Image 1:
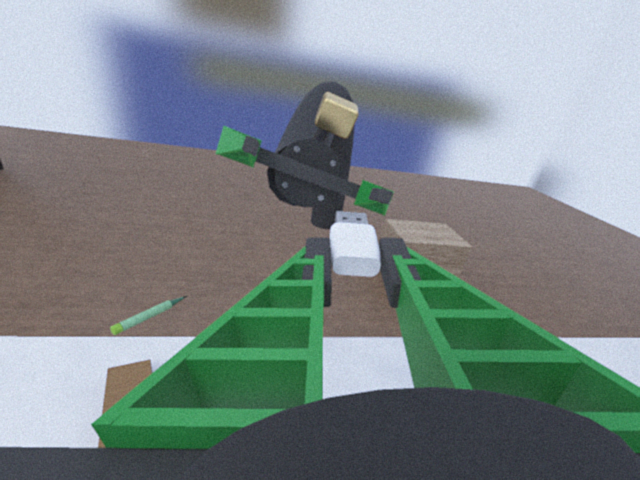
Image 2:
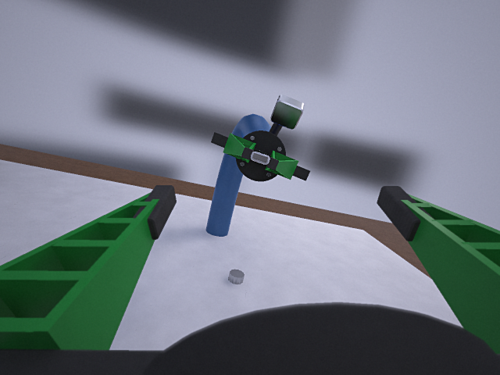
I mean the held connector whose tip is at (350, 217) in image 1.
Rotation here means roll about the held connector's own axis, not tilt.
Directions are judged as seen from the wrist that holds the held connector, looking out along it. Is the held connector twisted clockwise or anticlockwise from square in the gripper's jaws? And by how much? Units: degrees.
Clockwise, 4 degrees

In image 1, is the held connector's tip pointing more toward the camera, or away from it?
Away
